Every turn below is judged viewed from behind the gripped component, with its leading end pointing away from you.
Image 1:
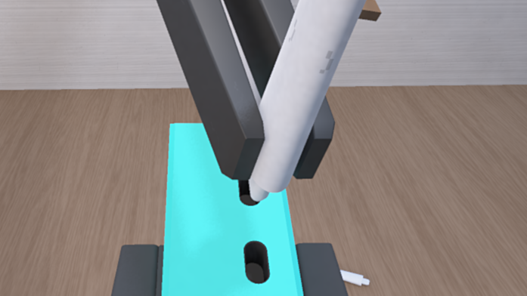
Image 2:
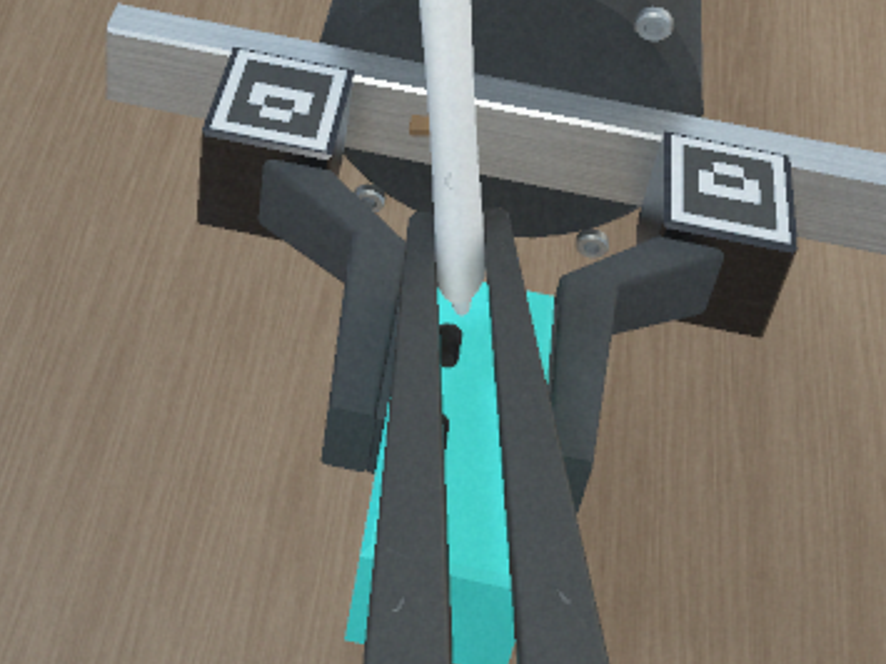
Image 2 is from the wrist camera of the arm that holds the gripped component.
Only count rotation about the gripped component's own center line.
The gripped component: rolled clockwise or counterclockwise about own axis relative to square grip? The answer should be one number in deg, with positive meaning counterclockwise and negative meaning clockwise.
-9
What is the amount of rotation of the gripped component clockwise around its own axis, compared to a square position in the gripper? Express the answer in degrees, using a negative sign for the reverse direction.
9
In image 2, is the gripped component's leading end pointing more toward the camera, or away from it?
Away
